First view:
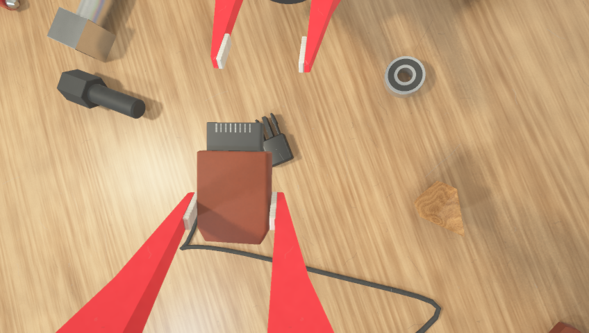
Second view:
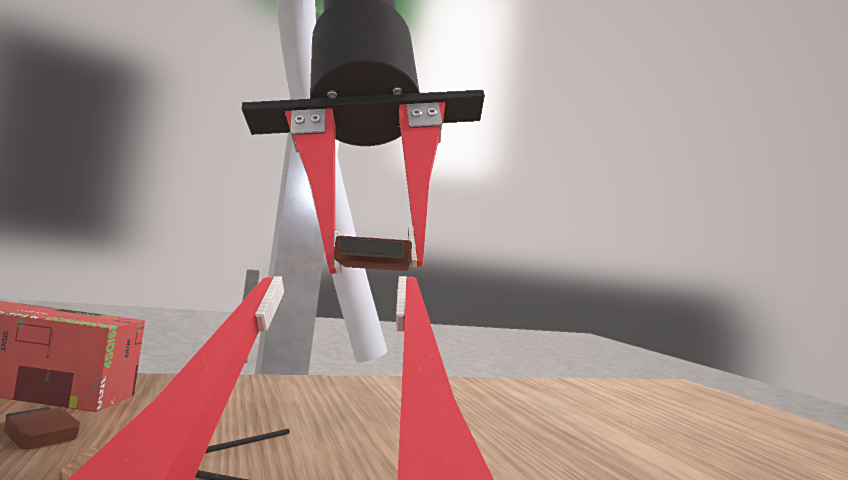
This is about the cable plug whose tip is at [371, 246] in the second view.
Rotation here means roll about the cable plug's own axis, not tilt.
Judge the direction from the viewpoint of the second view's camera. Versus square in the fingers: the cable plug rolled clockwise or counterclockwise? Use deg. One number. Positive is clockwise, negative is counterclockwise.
8.6
